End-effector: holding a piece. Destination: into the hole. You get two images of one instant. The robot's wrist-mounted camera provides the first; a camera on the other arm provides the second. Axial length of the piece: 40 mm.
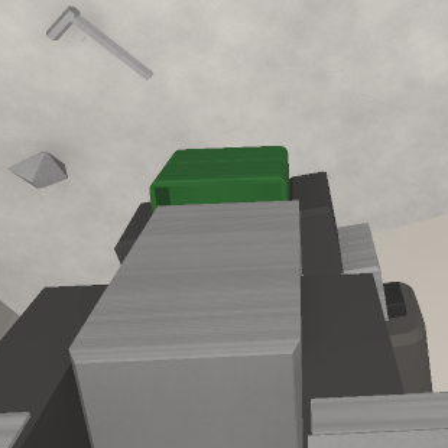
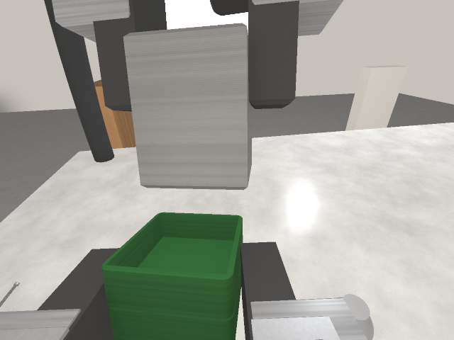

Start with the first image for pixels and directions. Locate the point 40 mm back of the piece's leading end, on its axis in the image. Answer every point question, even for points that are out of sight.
(195, 436)

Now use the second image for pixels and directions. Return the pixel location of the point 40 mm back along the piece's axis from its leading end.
(199, 48)

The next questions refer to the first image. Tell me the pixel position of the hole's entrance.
(222, 240)

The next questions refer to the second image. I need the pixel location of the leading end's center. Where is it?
(205, 176)

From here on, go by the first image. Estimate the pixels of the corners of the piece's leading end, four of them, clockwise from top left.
(165, 207), (293, 202), (298, 308), (180, 313)

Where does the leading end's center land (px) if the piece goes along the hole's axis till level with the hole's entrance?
(244, 217)

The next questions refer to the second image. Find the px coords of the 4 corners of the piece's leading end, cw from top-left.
(147, 187), (181, 167), (248, 167), (243, 190)

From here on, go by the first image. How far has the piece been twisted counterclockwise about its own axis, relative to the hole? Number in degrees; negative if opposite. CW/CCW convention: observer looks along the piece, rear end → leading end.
0

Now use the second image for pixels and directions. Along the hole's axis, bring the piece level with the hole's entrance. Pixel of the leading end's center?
(208, 227)

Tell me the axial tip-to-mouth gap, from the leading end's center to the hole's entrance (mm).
19 mm

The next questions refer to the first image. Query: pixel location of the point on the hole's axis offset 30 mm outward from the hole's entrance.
(199, 322)

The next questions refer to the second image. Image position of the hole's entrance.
(185, 235)

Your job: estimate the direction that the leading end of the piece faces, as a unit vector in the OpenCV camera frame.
[0.02, 0.98, 0.21]

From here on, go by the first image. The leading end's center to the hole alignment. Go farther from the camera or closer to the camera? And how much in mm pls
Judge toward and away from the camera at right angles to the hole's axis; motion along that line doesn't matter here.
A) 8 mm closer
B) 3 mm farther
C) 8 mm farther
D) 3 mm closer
C

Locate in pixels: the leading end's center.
(234, 260)

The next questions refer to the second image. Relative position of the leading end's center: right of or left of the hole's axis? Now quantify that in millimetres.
right, 8 mm
